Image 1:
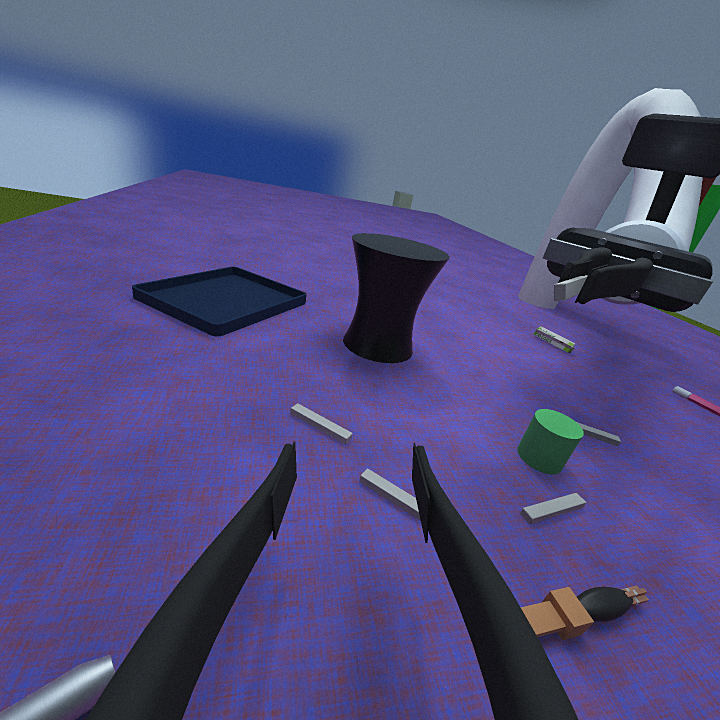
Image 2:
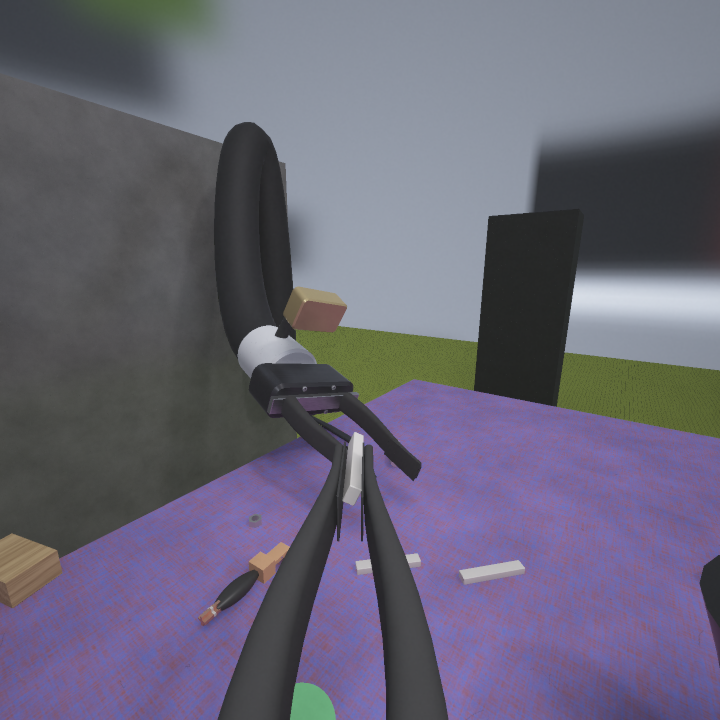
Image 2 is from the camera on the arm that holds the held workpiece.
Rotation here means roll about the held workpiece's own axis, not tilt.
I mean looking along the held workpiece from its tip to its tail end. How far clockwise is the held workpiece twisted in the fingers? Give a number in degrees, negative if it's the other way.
-24
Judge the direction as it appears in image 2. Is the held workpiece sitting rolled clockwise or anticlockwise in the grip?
Clockwise
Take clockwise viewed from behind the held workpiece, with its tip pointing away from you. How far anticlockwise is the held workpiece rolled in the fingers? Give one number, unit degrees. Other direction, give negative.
-24
